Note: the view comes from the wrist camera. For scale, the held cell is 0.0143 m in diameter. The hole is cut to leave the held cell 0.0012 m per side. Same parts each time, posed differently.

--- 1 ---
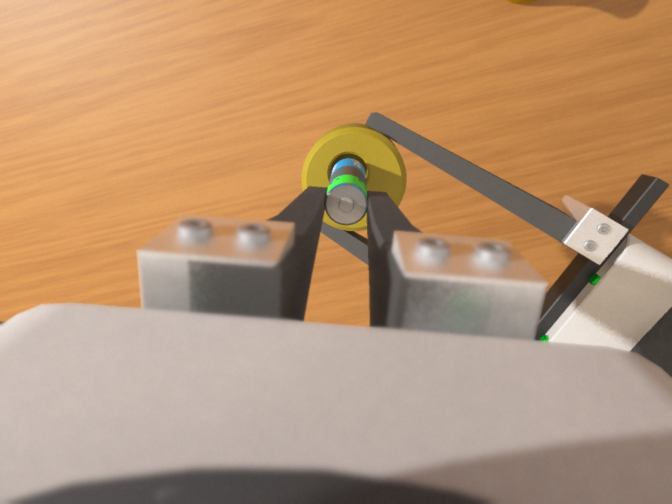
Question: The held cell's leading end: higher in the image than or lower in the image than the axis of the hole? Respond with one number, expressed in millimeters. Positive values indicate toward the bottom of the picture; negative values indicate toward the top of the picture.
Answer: 0
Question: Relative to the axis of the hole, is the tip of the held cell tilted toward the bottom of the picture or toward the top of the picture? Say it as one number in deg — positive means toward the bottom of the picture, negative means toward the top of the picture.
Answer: 0
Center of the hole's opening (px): (348, 173)
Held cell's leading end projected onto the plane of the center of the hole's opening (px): (348, 173)

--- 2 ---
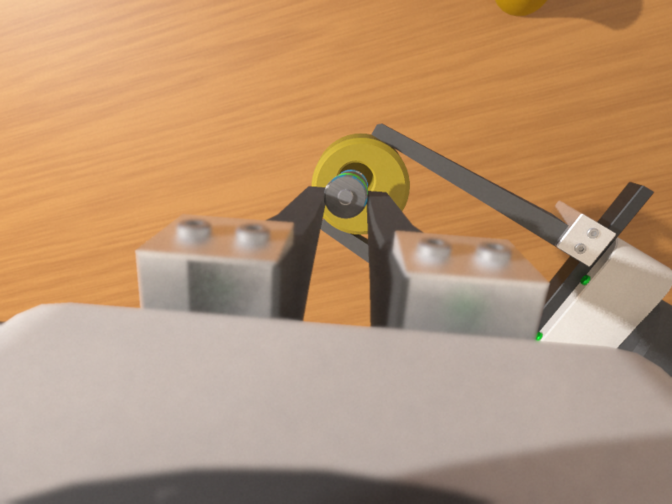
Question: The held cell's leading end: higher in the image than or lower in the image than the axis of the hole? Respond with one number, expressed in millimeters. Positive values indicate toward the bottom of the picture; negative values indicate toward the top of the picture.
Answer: -1
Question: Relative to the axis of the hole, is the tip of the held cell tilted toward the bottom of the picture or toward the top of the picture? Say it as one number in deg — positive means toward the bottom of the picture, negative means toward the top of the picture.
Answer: 9
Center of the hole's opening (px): (355, 180)
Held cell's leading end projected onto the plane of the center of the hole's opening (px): (351, 178)

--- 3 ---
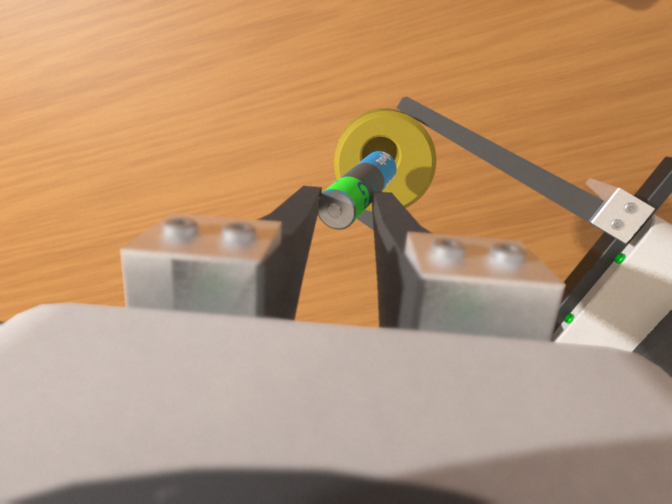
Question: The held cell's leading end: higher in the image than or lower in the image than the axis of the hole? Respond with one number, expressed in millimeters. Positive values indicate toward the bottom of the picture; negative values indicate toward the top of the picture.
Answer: 3
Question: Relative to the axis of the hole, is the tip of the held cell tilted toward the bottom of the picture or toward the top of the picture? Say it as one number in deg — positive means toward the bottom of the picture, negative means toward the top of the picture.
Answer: -6
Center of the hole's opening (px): (380, 156)
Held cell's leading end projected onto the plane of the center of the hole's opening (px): (378, 161)

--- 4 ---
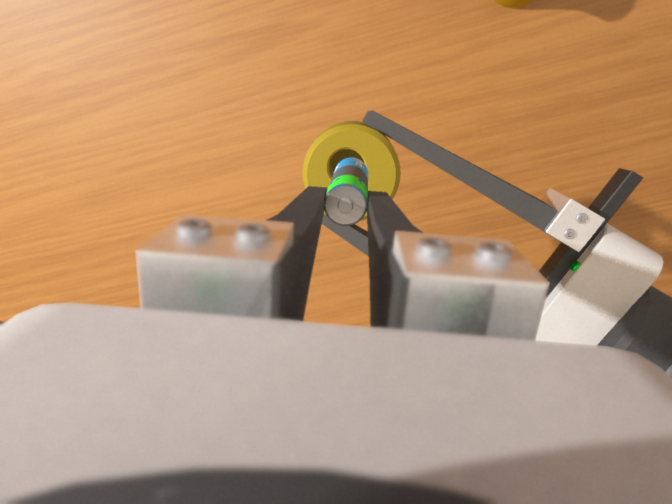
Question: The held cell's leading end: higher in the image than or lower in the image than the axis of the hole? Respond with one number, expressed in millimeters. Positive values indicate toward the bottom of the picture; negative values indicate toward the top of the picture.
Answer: -1
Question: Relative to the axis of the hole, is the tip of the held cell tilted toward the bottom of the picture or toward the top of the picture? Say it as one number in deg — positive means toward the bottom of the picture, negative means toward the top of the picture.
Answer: -1
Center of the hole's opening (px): (346, 167)
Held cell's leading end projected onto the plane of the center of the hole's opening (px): (351, 166)

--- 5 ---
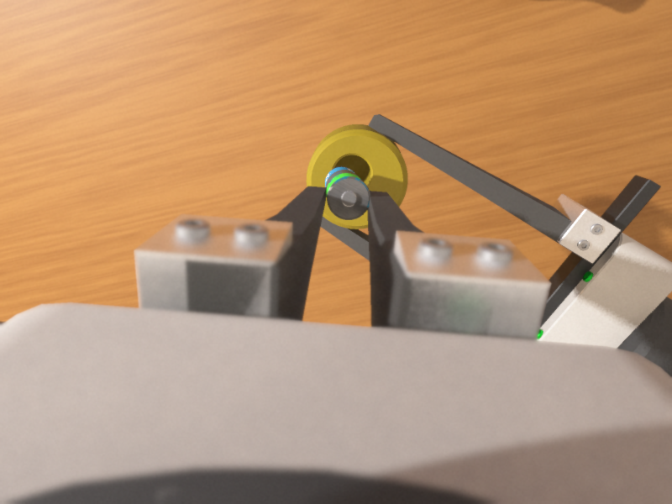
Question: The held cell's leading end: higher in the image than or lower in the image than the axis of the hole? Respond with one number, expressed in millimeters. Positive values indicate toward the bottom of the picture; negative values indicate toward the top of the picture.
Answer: 2
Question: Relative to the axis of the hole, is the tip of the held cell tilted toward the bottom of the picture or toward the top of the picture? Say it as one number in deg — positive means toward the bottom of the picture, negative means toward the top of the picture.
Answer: 8
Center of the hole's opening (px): (352, 174)
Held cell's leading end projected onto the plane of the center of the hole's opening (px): (342, 177)

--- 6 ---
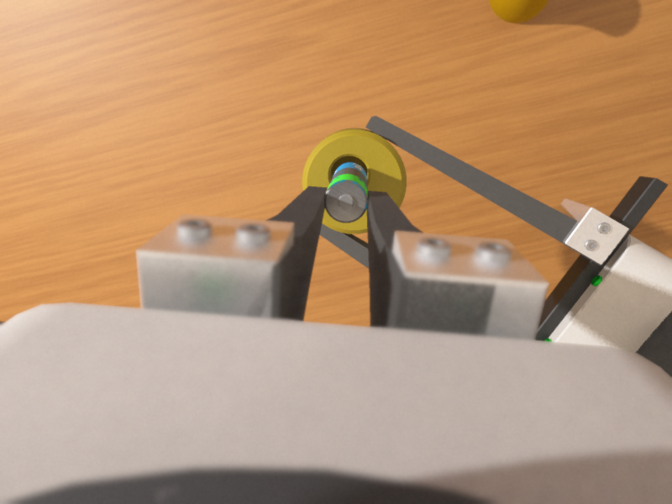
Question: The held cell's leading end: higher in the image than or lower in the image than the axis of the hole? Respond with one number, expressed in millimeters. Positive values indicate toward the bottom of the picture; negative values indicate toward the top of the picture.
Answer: 1
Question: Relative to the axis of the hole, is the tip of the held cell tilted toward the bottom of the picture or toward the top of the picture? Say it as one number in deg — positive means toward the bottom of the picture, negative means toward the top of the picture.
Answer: 0
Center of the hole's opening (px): (349, 175)
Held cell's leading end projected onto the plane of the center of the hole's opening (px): (350, 177)

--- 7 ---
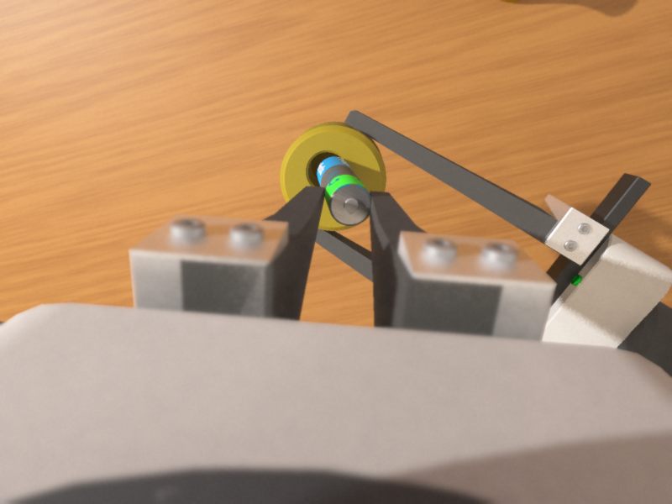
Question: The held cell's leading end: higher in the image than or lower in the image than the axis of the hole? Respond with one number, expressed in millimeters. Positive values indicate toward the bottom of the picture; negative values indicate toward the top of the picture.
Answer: 0
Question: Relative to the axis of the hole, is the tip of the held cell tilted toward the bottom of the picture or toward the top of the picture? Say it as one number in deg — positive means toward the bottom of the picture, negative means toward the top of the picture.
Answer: -1
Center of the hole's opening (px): (327, 172)
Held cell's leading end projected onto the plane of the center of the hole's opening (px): (334, 172)
